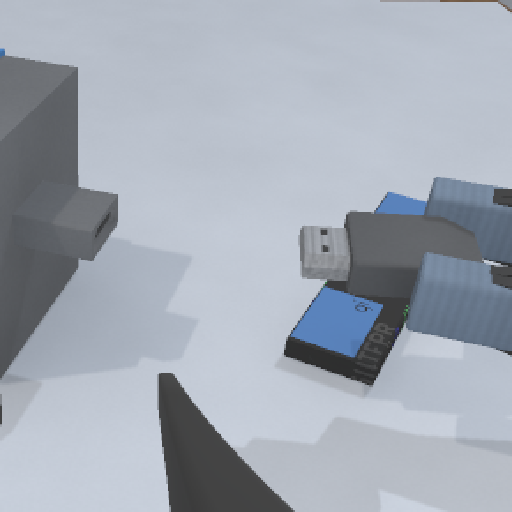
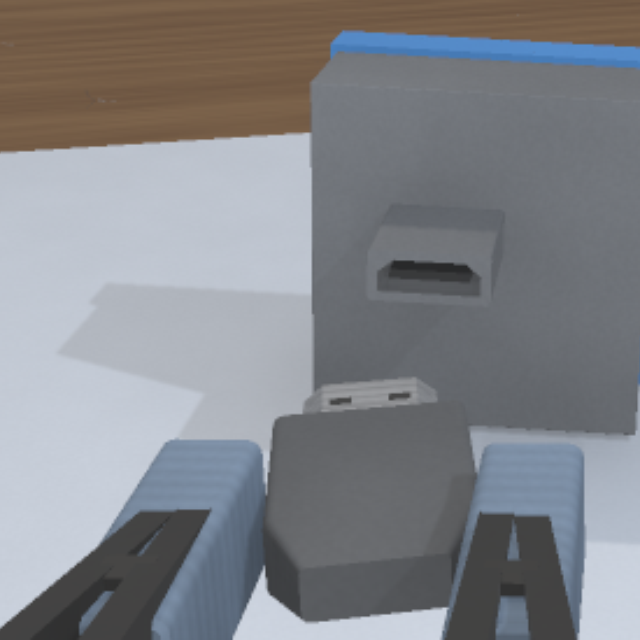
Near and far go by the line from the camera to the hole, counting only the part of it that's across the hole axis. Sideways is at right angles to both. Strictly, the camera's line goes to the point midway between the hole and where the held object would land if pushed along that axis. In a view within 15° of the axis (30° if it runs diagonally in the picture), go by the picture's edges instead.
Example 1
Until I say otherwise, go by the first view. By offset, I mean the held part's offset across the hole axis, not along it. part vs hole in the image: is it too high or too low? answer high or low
high

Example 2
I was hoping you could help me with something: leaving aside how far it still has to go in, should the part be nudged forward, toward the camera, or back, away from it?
back

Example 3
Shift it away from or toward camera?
Away

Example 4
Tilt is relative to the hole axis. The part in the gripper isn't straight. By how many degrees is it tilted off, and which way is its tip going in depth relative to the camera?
9°, tip toward the camera

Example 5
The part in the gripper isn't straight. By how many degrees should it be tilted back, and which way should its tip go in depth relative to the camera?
9°, tip away from the camera

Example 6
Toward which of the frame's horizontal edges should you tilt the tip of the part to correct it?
Toward the top edge
